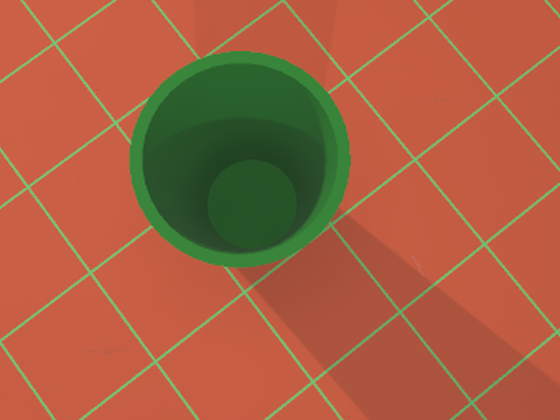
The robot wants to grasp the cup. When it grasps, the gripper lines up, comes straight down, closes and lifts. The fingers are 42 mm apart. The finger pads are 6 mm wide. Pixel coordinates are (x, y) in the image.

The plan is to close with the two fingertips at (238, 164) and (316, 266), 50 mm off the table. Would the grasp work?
Yes.
